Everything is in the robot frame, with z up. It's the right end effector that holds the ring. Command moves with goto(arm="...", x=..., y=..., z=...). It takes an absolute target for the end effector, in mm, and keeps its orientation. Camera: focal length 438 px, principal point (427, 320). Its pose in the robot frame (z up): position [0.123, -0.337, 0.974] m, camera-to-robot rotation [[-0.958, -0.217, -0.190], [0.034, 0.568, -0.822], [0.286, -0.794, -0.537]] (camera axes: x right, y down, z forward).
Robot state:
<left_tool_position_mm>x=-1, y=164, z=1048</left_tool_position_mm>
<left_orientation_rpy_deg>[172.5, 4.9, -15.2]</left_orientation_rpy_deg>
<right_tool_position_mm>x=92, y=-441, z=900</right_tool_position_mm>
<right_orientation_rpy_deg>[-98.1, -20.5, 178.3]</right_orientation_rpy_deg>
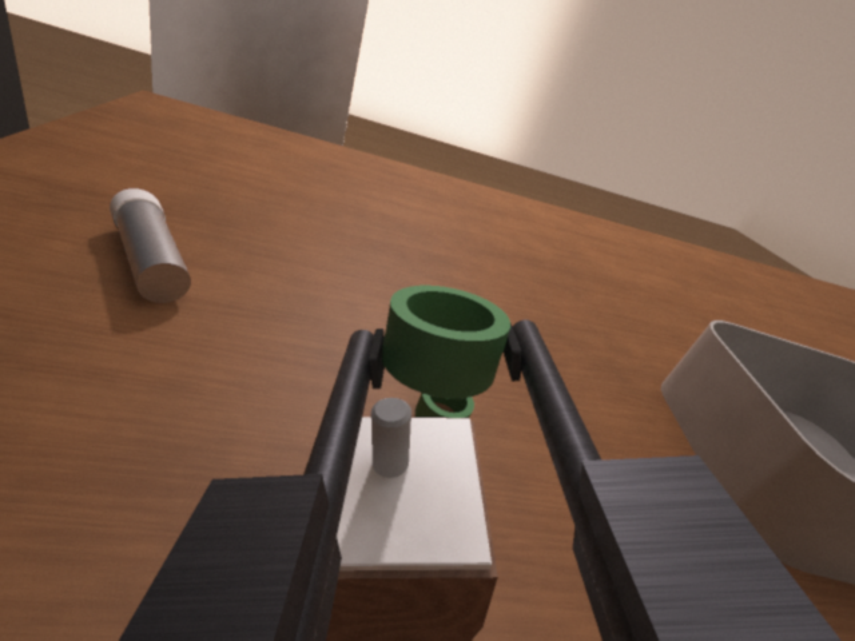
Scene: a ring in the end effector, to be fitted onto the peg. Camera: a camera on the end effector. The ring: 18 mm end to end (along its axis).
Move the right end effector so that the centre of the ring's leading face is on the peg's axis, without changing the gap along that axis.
goto(arm="right", x=105, y=-444, z=897)

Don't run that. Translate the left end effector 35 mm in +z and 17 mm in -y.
goto(arm="left", x=-1, y=147, z=1083)
